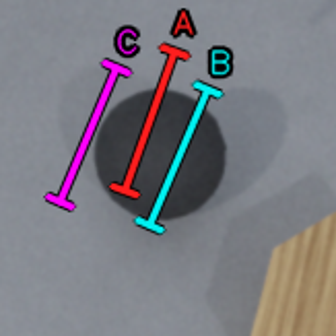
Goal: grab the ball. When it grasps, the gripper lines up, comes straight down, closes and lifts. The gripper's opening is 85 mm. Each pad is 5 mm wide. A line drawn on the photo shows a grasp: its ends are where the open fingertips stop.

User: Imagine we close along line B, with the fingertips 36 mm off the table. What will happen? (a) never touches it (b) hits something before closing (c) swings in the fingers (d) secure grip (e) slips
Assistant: d
